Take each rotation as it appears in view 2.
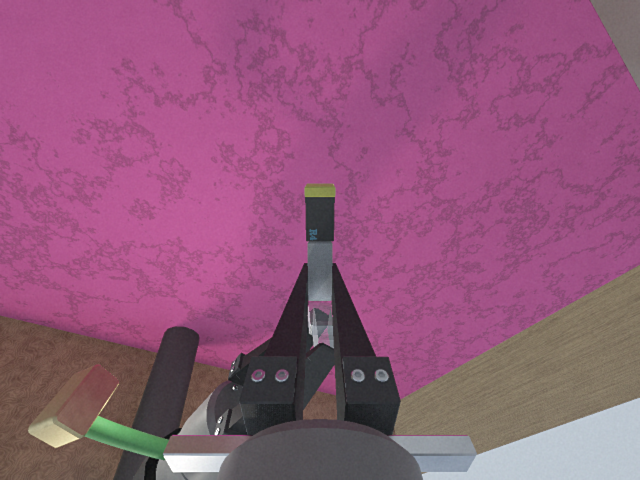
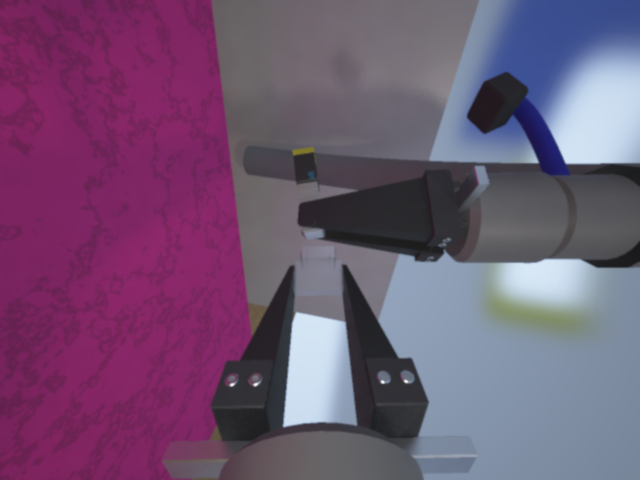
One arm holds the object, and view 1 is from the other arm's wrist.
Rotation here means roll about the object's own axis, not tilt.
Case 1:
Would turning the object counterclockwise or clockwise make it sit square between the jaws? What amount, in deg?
0°
